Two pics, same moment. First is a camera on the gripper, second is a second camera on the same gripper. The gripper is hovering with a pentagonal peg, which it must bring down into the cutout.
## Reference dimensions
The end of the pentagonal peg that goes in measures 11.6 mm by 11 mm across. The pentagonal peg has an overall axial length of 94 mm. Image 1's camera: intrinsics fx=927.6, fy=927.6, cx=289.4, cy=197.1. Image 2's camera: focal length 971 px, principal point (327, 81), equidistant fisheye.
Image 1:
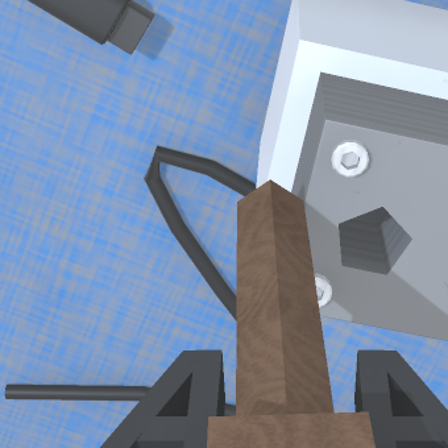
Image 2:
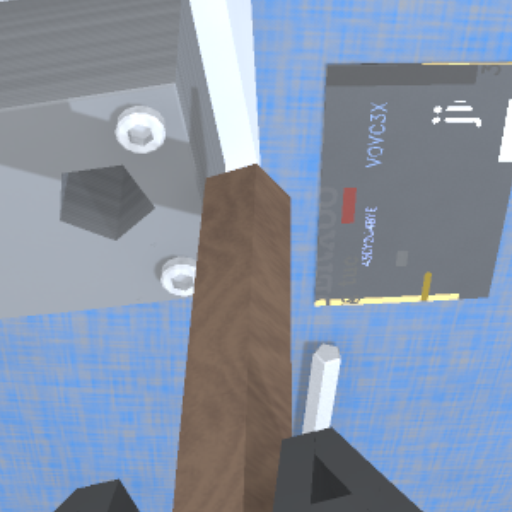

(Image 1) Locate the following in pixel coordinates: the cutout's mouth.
(372, 242)
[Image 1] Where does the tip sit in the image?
(270, 211)
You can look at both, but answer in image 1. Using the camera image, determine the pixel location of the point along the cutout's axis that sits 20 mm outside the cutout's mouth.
(382, 297)
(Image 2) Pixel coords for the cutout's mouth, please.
(103, 202)
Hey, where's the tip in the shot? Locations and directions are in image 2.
(245, 198)
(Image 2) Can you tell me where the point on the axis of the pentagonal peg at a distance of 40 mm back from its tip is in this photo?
(232, 441)
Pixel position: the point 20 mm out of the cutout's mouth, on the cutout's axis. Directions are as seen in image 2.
(89, 310)
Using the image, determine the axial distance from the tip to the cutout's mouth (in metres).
0.0005 m
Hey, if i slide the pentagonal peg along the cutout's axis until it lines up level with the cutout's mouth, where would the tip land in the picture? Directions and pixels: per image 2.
(244, 195)
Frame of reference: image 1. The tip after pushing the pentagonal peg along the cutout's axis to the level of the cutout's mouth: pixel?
(270, 209)
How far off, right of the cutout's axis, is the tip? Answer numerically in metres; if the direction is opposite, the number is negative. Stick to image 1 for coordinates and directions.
-0.0175
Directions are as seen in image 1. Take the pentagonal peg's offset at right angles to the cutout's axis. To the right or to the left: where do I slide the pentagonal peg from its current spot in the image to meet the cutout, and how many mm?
To the right, 17.5 mm
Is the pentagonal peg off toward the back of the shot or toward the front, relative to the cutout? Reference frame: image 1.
Toward the front
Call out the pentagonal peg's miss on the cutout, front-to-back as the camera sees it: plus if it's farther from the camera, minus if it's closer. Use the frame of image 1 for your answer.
-7.7 mm
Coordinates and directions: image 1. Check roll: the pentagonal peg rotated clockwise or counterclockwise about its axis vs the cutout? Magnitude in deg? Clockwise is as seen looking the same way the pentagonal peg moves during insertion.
Counterclockwise, 12.7 deg
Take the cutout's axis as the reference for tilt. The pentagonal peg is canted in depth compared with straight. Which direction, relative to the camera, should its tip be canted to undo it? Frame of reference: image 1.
Away from the camera
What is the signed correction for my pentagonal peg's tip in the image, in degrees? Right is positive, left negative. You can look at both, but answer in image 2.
-3.7°
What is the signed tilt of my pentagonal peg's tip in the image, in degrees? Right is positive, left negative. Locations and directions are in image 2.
3.7°
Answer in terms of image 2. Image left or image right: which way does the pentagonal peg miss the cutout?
Image right
